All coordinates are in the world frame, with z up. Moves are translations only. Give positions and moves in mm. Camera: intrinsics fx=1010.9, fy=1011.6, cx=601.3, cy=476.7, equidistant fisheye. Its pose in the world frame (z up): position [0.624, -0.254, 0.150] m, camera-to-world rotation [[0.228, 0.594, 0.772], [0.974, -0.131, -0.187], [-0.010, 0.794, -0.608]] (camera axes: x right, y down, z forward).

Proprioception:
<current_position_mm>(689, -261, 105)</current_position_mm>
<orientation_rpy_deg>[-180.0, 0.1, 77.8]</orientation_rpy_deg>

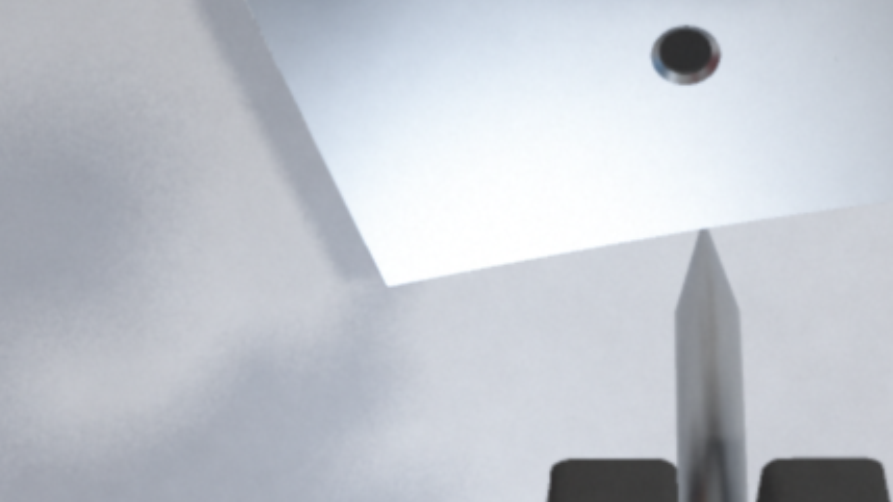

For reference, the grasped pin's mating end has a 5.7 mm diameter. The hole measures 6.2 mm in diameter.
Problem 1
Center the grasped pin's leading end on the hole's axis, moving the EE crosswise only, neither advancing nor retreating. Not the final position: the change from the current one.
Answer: (0, 0, 0)
